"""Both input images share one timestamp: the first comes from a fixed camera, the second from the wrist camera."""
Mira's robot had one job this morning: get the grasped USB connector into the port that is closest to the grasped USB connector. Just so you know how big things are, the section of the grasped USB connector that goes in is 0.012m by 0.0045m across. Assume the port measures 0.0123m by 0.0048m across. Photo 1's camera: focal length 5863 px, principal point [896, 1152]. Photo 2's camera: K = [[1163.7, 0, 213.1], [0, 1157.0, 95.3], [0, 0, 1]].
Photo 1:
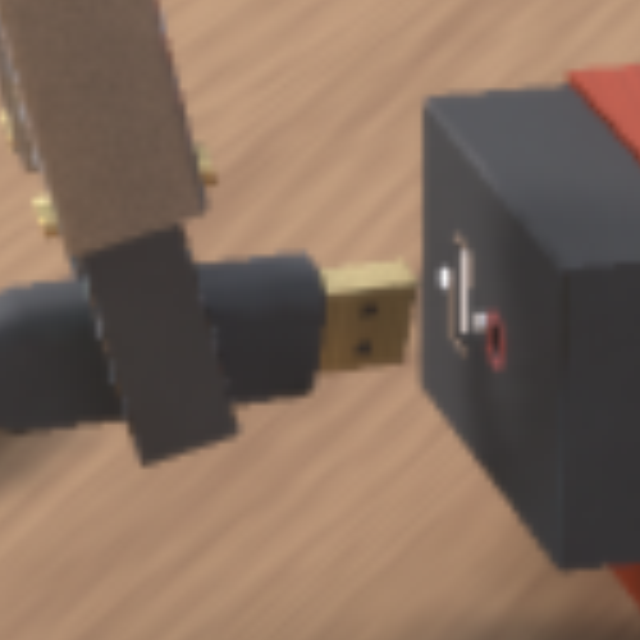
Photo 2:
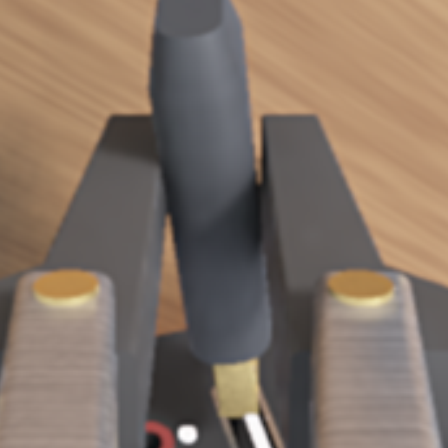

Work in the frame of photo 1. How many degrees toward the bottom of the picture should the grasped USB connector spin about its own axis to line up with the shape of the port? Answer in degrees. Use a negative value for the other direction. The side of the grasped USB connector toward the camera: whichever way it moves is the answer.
-15
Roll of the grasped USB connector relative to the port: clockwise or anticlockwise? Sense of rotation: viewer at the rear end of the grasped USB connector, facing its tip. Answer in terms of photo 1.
clockwise
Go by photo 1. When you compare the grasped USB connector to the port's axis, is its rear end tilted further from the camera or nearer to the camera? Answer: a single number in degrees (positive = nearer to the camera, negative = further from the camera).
6
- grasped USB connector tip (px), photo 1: [405, 312]
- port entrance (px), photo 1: [460, 295]
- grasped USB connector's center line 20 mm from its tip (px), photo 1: [242, 332]
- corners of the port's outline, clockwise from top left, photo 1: [455, 238], [468, 253], [466, 352], [453, 336]
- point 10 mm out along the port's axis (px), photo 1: [378, 303]
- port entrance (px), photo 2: [247, 422]
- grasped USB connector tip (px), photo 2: [238, 378]
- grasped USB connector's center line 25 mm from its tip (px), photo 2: [218, 226]
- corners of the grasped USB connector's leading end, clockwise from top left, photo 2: [219, 342], [255, 340], [258, 416], [220, 419]
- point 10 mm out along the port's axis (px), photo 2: [248, 365]
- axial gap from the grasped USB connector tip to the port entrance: 0.007 m
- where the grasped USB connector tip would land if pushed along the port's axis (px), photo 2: [238, 417]
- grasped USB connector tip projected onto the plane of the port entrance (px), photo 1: [463, 306]
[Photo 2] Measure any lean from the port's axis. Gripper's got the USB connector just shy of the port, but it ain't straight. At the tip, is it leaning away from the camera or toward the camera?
Away
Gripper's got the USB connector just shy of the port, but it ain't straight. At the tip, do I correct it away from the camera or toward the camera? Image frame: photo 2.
Toward
